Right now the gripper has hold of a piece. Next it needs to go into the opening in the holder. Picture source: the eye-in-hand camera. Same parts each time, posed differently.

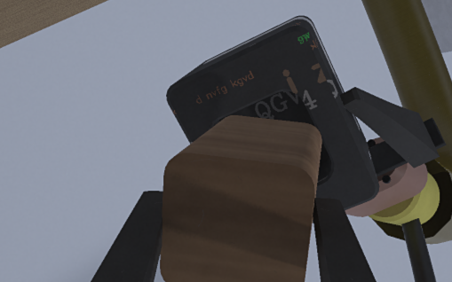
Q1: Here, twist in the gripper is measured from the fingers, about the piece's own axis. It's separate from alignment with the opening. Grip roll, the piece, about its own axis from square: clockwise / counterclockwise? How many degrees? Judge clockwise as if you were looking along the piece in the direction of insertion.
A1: clockwise, 2°
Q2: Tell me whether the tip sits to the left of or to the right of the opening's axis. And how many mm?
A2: 0 mm
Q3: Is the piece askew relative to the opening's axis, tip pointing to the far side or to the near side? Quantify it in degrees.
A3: far side, 5°
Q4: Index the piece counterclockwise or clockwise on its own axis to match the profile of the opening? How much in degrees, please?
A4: counterclockwise, 31°

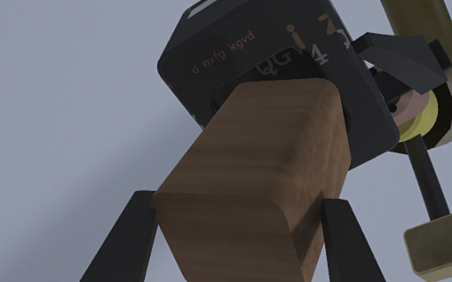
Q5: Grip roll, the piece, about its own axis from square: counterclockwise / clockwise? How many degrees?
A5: counterclockwise, 18°
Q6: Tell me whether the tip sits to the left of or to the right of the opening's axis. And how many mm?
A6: right, 4 mm
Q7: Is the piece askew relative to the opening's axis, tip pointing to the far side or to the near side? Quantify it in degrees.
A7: near side, 5°
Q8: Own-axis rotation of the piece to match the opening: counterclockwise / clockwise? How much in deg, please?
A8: counterclockwise, 19°

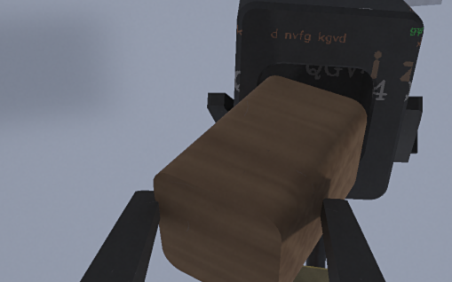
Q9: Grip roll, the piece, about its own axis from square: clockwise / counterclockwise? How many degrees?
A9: counterclockwise, 2°
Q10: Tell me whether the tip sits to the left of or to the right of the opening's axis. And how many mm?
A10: left, 2 mm
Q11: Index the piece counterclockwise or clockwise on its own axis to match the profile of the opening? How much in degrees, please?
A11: 0°

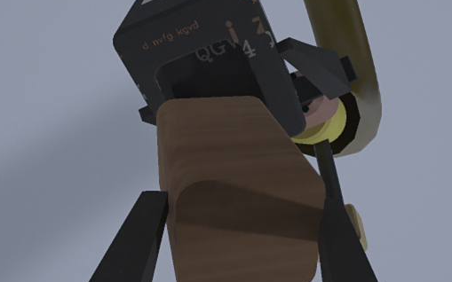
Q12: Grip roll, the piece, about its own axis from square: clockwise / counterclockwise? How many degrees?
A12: counterclockwise, 1°
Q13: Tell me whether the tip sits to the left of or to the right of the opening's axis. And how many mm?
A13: 0 mm
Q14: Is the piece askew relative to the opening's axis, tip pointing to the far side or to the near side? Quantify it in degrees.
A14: far side, 5°
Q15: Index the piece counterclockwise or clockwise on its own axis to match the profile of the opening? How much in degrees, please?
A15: counterclockwise, 26°

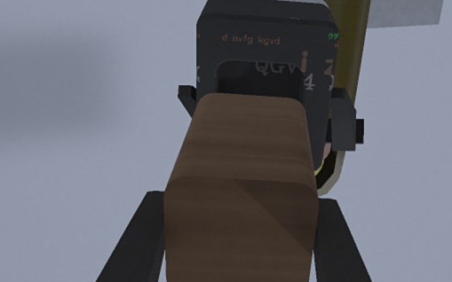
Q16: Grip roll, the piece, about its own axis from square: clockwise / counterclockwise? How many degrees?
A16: 0°
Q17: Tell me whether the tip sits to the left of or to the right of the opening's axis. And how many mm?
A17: left, 3 mm
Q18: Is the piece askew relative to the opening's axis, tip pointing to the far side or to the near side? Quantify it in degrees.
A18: far side, 2°
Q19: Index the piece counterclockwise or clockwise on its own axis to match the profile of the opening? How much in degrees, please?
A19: 0°

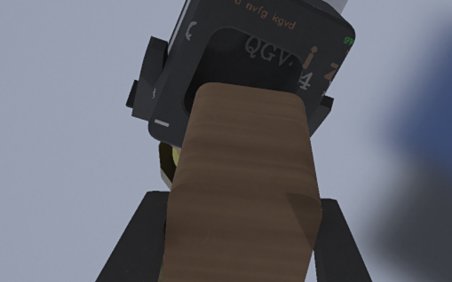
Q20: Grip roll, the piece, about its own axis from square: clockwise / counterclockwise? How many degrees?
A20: clockwise, 5°
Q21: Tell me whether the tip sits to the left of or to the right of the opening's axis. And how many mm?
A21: left, 4 mm
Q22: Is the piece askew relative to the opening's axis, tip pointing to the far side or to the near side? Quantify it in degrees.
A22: 0°
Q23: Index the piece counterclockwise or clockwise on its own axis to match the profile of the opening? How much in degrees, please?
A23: clockwise, 17°
